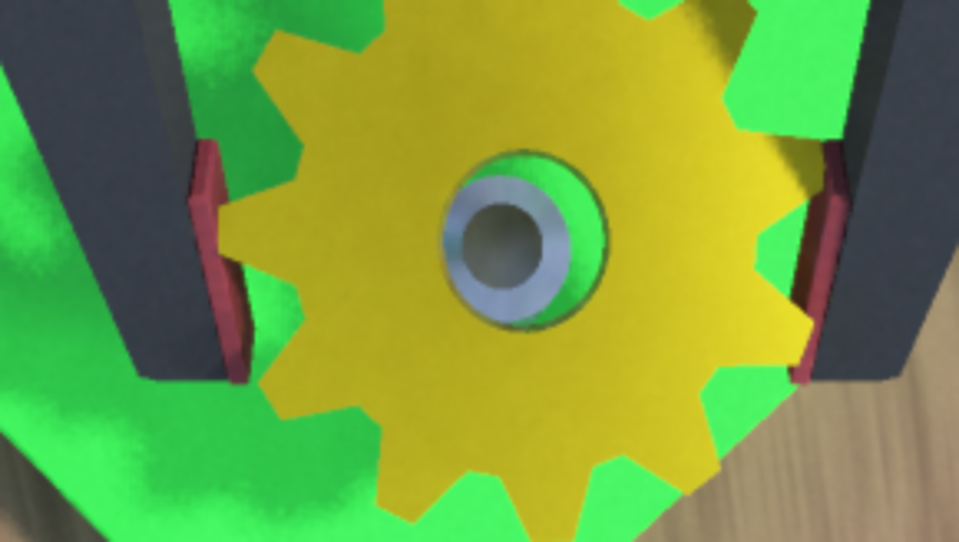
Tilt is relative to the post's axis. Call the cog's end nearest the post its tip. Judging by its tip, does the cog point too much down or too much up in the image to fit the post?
up

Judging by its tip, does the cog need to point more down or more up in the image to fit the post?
down

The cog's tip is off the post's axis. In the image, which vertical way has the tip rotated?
Up

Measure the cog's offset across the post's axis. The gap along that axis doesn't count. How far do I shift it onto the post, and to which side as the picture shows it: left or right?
1.1 mm to the left
